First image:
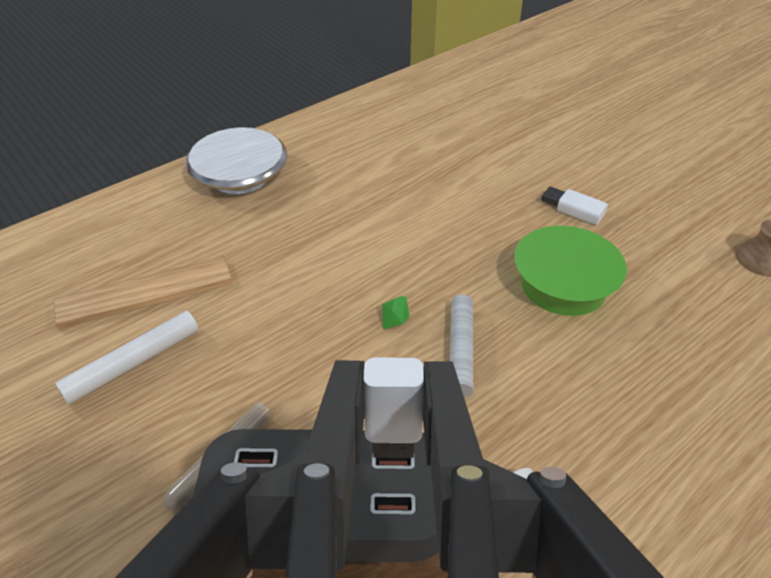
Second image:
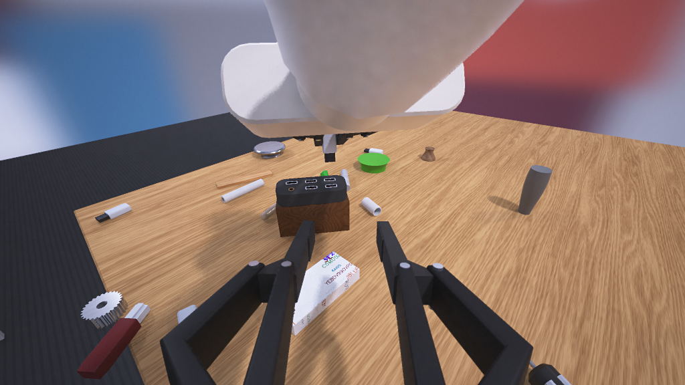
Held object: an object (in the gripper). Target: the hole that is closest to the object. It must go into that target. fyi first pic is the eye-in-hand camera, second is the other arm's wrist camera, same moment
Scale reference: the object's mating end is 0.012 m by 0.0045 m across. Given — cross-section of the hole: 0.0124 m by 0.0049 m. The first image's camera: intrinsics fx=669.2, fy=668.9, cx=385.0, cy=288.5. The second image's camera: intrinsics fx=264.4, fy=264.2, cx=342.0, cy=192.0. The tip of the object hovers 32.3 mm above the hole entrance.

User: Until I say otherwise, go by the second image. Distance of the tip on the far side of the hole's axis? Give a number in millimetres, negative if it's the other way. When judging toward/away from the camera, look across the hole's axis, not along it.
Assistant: 0.1
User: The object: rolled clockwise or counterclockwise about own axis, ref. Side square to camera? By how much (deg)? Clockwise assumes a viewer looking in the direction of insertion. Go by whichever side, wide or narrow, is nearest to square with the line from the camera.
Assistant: Unclear from this view: somewhere between 22° clockwise and 22° counterclockwise. I'd look again from closer, or from another side.
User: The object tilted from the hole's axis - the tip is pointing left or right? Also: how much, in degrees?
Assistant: 0°
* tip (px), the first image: (393, 451)
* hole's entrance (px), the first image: (393, 503)
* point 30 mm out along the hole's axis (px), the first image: (393, 456)
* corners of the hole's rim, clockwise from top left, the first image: (374, 496), (411, 497), (411, 510), (374, 510)
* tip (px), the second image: (330, 161)
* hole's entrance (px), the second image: (331, 185)
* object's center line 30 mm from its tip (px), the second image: (328, 136)
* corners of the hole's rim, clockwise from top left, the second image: (325, 185), (335, 184), (336, 186), (326, 187)
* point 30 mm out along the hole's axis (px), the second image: (330, 163)
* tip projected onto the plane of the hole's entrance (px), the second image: (331, 185)
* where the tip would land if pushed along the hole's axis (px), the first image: (393, 503)
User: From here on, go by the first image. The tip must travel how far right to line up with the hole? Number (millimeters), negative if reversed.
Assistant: 0.0
